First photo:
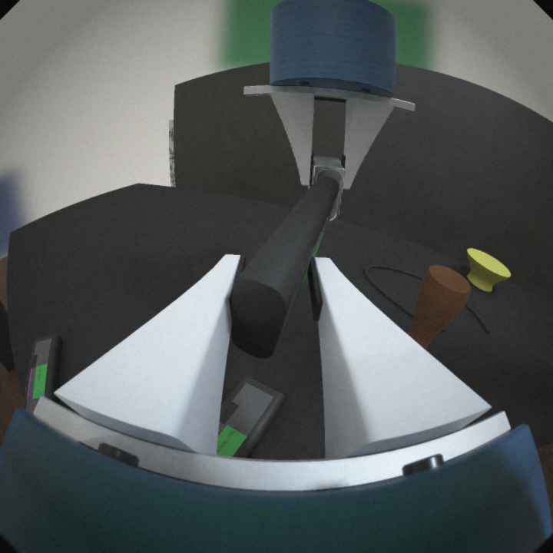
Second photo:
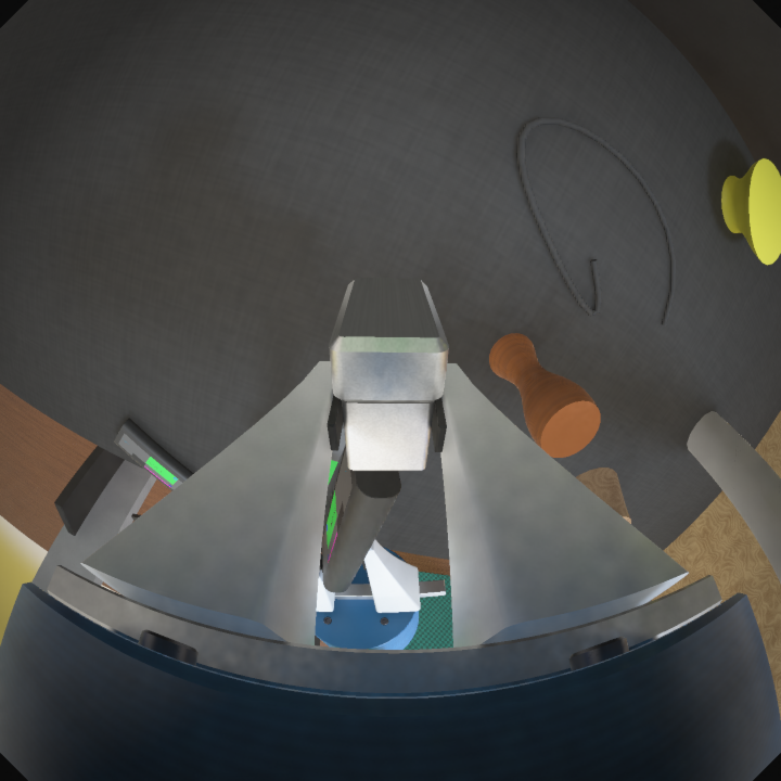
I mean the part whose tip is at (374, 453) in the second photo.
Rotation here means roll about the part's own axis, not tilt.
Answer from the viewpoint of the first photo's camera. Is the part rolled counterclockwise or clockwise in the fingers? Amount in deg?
8 degrees clockwise

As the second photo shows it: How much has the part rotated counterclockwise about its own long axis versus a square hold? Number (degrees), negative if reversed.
8

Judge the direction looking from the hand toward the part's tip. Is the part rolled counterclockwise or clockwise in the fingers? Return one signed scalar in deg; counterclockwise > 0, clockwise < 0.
-8

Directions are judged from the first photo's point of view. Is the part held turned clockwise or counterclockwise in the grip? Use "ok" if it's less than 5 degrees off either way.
Clockwise
